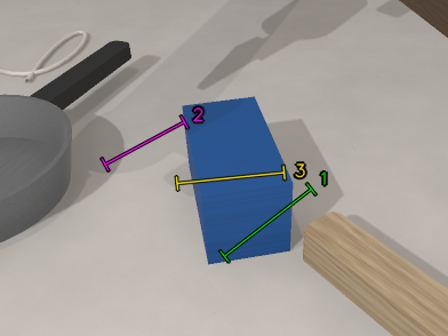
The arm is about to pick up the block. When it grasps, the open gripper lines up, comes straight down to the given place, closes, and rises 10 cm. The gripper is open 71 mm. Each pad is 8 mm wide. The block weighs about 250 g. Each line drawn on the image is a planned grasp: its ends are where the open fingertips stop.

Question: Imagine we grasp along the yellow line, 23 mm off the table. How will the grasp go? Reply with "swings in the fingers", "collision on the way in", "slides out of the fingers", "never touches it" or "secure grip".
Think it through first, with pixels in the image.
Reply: Open fingertips: (177, 183) and (284, 172)
Way in: clear.
The fingers overlap it by 31 mm from their tips.
Width at the pads: 51 mm
Once gripped, the pads press on it head-on.
Weight: about 250 g
Center of mass: (233, 174), 2 mm horizontally from the middle of where it's gripped
The pads can hold that.
Answer: secure grip
